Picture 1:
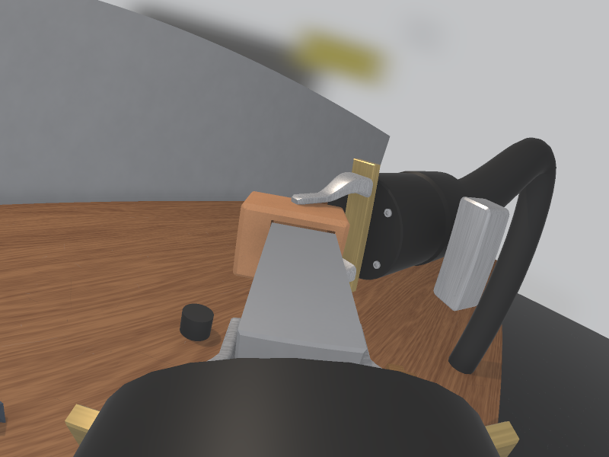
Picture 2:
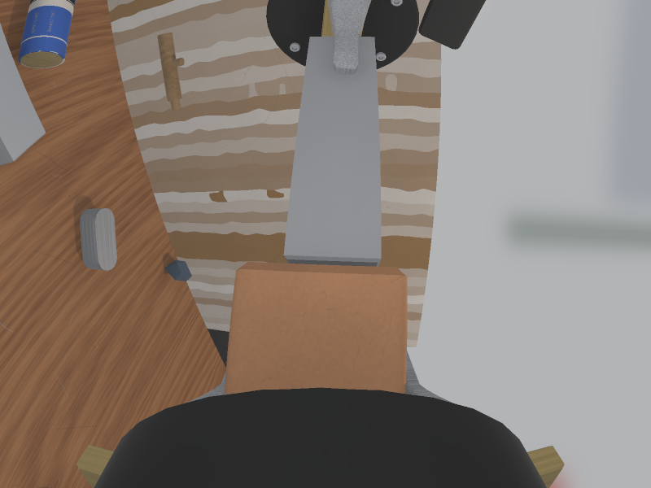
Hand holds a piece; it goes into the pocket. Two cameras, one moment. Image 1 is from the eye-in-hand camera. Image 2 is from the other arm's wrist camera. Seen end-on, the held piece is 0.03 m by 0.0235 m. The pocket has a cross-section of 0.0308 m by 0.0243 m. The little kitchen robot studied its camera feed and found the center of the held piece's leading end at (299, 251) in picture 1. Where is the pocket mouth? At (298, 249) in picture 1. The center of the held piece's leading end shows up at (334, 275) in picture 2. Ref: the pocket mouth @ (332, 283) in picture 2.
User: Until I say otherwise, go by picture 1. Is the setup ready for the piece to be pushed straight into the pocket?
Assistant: Yes. It's lined up and straight, so guide it straight in.

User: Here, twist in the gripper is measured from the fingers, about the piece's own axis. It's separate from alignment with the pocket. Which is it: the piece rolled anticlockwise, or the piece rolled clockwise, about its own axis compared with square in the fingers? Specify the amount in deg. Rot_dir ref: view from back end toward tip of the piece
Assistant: Clockwise, 8°
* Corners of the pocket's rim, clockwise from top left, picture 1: (271, 219), (335, 231), (324, 277), (263, 266)
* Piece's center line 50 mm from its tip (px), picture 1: (297, 306)
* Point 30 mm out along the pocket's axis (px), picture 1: (297, 277)
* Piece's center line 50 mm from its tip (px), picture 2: (340, 130)
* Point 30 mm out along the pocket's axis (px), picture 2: (337, 188)
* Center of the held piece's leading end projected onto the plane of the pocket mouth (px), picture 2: (333, 283)
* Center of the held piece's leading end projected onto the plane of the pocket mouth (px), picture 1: (299, 249)
